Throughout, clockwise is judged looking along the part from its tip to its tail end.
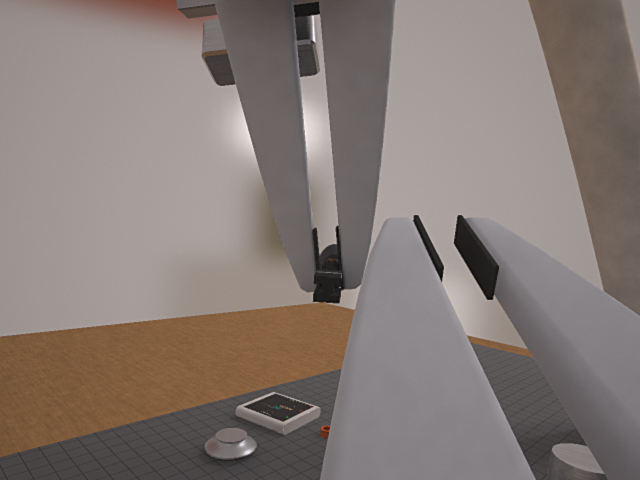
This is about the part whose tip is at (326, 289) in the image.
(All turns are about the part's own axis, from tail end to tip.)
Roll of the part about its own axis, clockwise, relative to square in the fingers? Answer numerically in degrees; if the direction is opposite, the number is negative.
+8
